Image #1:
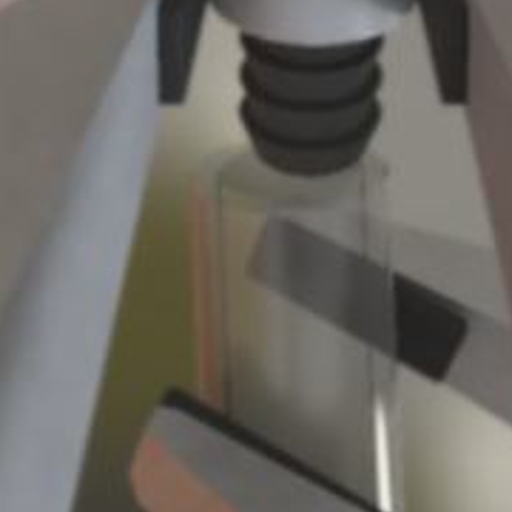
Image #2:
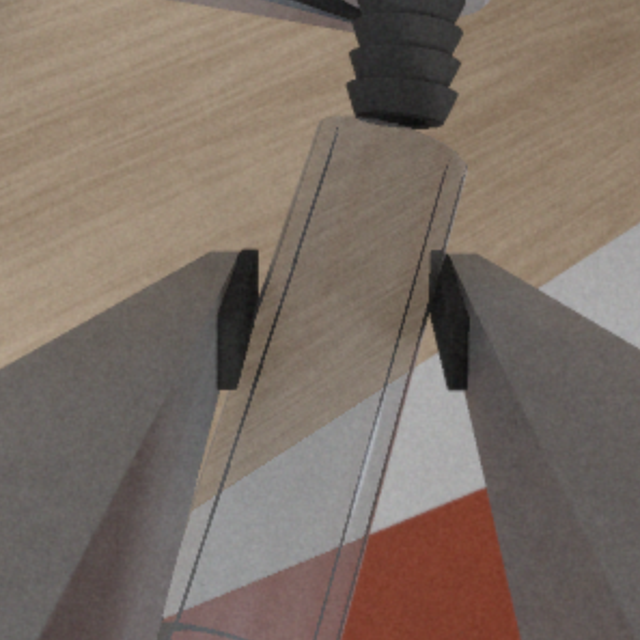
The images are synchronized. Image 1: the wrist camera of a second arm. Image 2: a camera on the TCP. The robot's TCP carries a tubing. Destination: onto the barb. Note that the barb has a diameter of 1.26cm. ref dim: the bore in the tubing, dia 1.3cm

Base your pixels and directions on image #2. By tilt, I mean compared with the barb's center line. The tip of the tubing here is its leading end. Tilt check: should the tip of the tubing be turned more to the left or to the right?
left

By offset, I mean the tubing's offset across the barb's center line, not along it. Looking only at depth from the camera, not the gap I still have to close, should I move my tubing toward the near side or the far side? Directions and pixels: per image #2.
Toward the near side.

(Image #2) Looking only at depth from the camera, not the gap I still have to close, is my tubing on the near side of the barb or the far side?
It's on the far side.

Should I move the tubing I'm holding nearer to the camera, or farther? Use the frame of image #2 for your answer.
I should move it nearer.

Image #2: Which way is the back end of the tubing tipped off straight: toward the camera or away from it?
The back end is tipped toward the camera.

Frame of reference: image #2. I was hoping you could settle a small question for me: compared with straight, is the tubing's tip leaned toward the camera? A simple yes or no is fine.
No
